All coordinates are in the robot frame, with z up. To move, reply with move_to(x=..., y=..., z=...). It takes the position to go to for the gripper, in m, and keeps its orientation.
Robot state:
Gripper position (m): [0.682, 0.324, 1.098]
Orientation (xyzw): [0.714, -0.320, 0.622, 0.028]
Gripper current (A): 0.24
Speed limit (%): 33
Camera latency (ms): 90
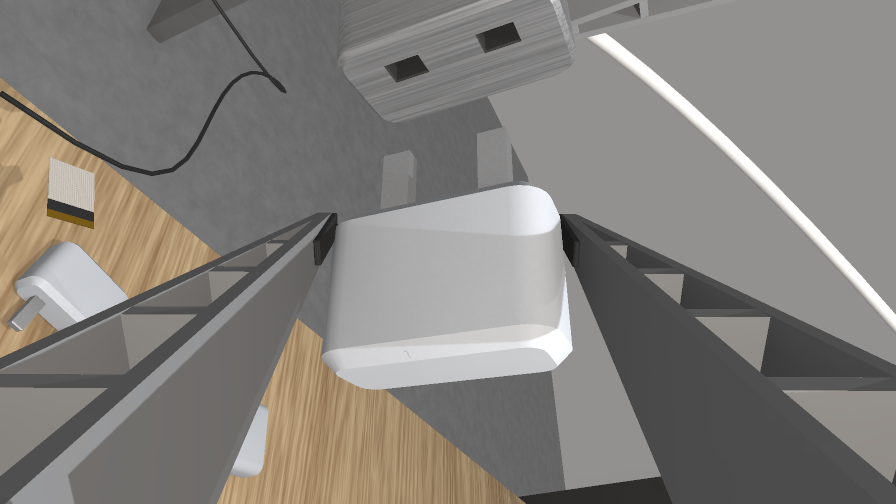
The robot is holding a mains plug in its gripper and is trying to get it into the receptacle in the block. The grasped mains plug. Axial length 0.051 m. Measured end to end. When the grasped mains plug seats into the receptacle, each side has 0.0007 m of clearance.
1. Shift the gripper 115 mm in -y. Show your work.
Now at [0.682, 0.324, 1.098]
Move by [0.000, -0.115, 0.000]
x: 0.682 + 0.000 = 0.682
y: 0.324 - 0.115 = 0.209
z: 1.098 + 0.000 = 1.098
Answer: move_to(x=0.682, y=0.209, z=1.098)
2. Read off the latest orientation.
[0.714, -0.320, 0.622, 0.028]
